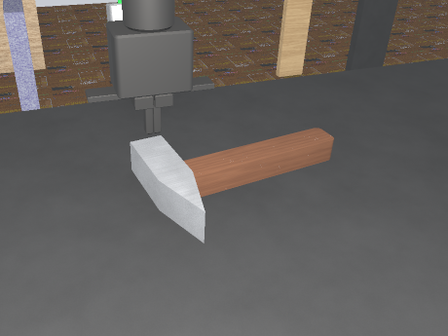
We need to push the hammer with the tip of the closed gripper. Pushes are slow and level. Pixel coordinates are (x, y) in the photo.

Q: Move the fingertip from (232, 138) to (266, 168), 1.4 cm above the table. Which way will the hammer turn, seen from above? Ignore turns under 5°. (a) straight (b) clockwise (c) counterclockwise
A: b
